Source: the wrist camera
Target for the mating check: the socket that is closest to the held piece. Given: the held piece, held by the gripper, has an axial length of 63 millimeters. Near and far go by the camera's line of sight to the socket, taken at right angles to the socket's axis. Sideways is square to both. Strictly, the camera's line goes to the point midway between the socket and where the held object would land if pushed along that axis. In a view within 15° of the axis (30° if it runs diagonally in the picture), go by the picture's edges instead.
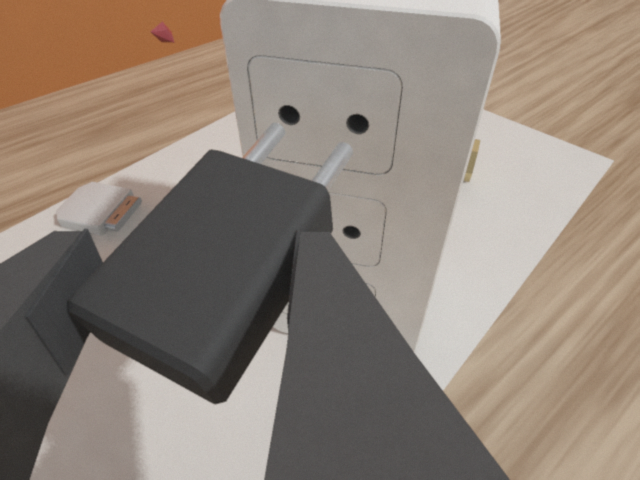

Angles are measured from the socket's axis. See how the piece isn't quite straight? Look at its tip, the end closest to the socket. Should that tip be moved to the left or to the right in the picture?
Left
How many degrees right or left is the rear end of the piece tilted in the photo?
10° left.
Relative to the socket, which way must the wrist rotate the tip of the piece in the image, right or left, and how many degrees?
Left, 10 degrees
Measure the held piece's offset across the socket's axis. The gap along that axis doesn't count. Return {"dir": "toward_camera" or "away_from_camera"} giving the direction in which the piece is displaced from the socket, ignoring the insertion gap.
{"dir": "toward_camera"}
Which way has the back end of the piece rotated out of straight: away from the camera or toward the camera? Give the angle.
Away from the camera, 12°
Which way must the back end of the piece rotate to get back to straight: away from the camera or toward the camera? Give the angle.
Toward the camera, 12°
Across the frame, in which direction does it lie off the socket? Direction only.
left
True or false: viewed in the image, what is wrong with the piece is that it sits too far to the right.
False
